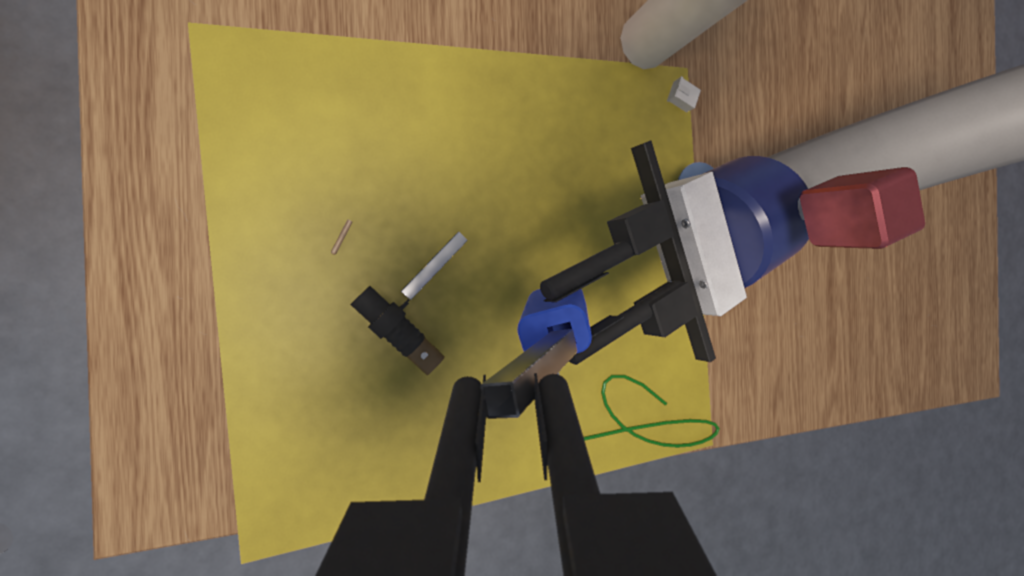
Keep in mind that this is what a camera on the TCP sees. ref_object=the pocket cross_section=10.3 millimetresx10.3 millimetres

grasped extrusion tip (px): [563, 341]
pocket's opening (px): [561, 335]
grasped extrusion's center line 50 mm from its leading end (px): [519, 381]
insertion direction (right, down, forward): [0.13, -0.20, 0.97]
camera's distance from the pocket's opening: 18.3 cm
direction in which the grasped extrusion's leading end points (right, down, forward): [0.38, -0.12, 0.92]
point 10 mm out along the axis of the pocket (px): [561, 343]
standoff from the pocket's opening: 0.63 cm
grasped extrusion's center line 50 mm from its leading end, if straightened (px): [561, 398]
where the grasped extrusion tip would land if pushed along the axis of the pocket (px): [563, 337]

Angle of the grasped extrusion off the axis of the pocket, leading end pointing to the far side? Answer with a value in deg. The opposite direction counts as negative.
4

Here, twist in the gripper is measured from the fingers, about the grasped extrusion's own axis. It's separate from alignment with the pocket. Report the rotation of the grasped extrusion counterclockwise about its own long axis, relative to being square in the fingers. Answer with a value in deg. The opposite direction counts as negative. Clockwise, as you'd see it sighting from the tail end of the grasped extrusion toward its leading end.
11

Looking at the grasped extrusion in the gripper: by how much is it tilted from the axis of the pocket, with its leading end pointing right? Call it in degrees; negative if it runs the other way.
15

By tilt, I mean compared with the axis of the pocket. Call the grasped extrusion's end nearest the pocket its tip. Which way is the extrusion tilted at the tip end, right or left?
Right

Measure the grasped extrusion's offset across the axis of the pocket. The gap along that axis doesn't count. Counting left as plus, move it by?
0.9 mm

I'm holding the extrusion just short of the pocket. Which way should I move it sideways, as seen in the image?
Left.

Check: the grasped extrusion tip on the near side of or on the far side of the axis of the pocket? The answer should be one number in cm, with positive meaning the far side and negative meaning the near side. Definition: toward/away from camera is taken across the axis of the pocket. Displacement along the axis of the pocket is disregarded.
0.06
